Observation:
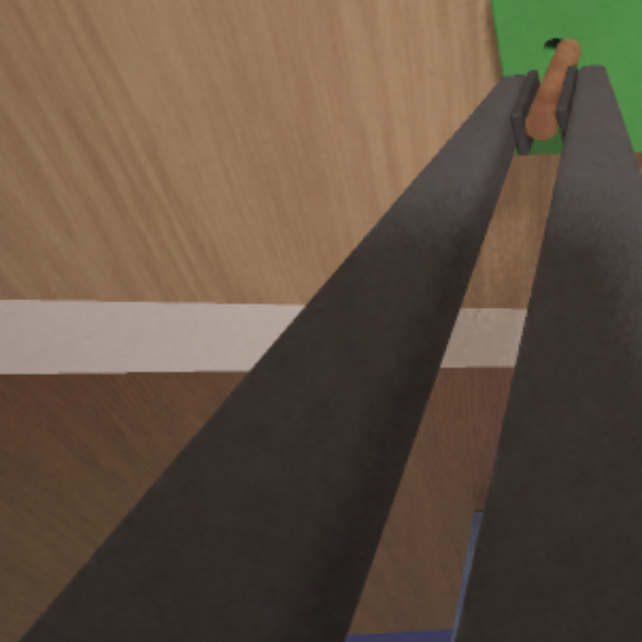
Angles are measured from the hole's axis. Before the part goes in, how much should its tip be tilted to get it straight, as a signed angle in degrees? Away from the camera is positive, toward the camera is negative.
-17°

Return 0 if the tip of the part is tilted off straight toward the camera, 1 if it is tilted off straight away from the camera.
1

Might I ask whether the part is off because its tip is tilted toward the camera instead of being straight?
No

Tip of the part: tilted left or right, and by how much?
Right by 5°

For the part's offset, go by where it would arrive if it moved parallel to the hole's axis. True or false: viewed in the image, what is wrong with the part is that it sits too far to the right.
True

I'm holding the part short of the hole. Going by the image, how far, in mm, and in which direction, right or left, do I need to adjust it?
3.4 mm, left
